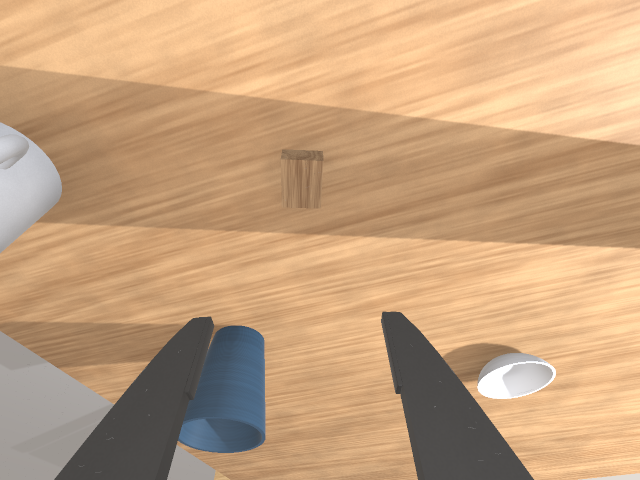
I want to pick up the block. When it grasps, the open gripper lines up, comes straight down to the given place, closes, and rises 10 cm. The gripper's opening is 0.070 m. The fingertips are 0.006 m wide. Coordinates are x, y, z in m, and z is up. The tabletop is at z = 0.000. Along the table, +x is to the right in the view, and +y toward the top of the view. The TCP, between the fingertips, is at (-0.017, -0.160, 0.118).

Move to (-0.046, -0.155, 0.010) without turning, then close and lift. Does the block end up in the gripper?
No
